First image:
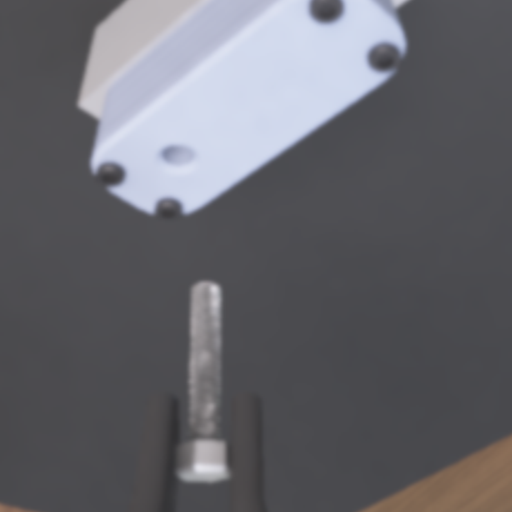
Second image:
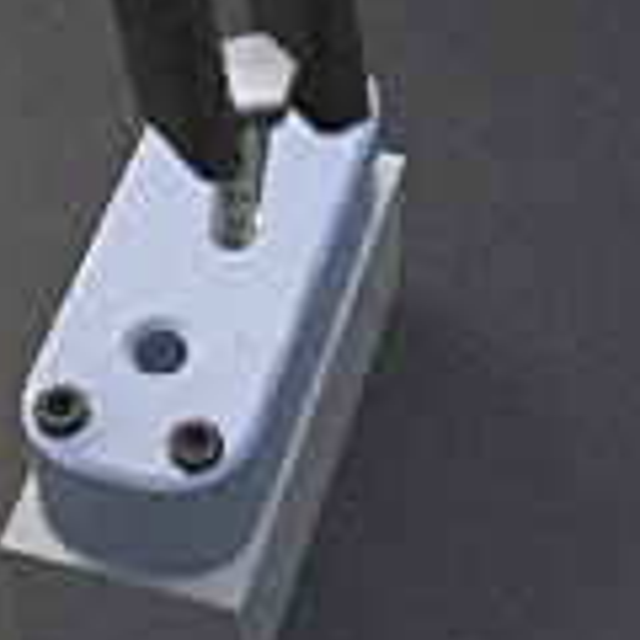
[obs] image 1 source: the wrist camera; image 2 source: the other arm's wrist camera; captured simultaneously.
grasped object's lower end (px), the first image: (206, 288)
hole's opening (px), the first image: (177, 159)
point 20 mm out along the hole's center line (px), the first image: (171, 245)
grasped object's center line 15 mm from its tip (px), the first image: (205, 378)
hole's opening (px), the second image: (160, 347)
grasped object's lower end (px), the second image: (231, 231)
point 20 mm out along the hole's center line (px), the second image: (151, 232)
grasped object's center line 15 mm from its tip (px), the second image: (242, 152)
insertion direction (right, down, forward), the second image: [0.00, 0.65, 0.76]
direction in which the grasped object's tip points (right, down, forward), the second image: [-0.09, 0.52, 0.85]
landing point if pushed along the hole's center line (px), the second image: (236, 370)
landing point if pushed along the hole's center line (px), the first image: (209, 182)
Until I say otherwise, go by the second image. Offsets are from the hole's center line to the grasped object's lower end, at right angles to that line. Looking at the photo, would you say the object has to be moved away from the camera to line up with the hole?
Yes
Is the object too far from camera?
No
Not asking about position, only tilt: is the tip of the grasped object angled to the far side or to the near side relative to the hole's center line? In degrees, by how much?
10° to the far side
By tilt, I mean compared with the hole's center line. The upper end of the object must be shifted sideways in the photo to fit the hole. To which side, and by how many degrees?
Left, 5°
